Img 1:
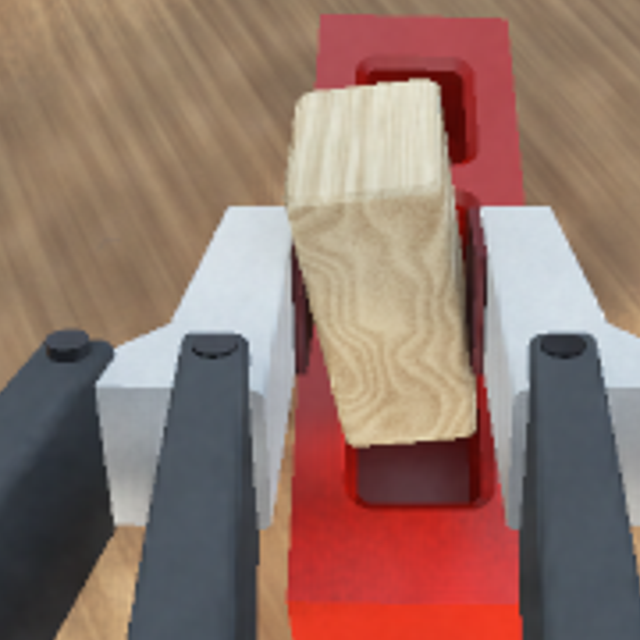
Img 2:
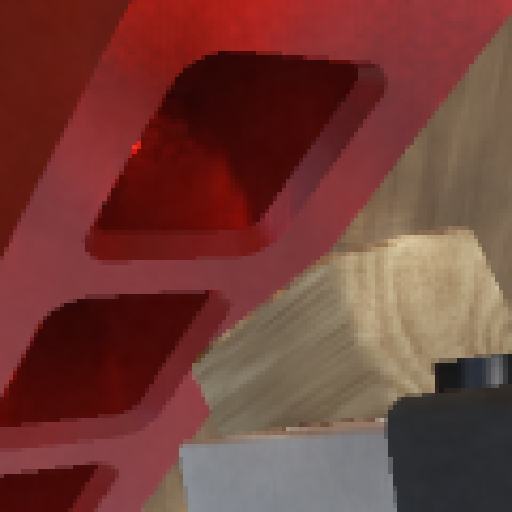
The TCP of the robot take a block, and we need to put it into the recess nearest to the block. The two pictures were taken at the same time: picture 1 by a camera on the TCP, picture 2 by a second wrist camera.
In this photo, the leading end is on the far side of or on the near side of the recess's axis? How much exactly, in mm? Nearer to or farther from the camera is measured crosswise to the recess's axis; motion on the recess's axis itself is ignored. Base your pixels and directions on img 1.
near side, 1 mm

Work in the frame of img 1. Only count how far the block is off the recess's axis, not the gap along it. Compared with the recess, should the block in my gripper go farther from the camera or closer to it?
It should go farther from the camera.

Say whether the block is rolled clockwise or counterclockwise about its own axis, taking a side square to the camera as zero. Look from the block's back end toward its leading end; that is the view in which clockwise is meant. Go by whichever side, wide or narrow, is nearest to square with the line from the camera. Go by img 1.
clockwise

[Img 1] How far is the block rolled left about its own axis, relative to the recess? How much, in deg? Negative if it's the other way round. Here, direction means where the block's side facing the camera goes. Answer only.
0

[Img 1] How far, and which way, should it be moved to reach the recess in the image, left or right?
2 mm right

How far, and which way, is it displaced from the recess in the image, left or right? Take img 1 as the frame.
2 mm left

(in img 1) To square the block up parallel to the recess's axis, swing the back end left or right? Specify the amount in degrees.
right, 11 degrees

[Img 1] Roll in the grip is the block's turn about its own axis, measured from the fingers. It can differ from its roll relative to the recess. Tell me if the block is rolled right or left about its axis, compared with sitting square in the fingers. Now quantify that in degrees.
left, 1 degree

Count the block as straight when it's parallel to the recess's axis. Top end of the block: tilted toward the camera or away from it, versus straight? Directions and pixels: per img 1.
Away

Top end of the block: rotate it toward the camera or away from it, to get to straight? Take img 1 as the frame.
Toward
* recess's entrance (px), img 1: (419, 427)
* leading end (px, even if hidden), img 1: (411, 383)
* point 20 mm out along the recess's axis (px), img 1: (427, 365)
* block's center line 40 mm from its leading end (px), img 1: (369, 164)
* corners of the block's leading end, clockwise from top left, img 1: (356, 334), (466, 324), (472, 435), (350, 446)
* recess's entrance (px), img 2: (234, 164)
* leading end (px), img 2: (325, 292)
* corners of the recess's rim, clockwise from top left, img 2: (201, 65), (377, 79), (260, 245), (96, 249)
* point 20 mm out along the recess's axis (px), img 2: (317, 331)
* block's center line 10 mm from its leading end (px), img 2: (371, 392)
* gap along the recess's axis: 16 mm
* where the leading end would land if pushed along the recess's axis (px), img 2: (256, 157)
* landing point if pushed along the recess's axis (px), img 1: (406, 433)

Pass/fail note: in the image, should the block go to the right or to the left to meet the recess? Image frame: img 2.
To the left

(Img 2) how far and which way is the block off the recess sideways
2 mm right

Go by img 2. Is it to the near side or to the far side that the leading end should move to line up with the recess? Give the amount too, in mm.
near side, 1 mm
